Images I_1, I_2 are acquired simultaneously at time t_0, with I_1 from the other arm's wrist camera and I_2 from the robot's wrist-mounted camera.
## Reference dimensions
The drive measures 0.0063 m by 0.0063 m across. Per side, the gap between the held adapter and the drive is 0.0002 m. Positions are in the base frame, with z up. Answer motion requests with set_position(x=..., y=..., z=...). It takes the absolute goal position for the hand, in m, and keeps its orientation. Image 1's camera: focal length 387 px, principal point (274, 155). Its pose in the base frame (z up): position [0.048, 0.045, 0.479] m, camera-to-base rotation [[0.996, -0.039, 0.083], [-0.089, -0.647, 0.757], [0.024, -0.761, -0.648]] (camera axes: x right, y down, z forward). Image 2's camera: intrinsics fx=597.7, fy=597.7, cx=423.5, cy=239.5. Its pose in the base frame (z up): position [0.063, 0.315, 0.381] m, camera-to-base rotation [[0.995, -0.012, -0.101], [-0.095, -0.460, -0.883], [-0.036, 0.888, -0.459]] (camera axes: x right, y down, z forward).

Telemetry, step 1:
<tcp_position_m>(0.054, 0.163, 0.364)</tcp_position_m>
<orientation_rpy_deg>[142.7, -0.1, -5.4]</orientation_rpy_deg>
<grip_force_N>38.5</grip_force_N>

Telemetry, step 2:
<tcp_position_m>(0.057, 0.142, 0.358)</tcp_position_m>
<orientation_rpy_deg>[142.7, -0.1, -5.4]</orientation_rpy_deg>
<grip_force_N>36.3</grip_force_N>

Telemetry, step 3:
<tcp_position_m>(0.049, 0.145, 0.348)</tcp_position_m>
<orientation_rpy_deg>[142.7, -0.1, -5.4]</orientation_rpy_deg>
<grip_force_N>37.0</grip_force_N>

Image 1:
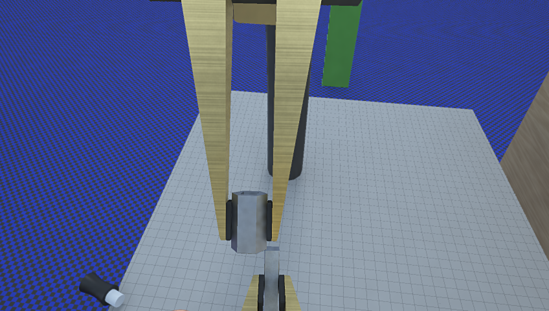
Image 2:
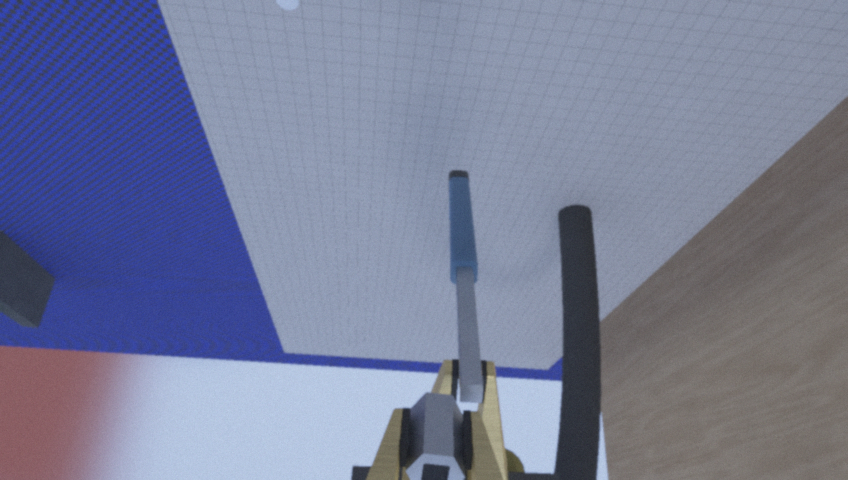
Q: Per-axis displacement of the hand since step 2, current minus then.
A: (-0.008, 0.003, -0.010)

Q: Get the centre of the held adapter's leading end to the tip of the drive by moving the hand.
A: set_position(x=0.059, y=0.148, z=0.344)
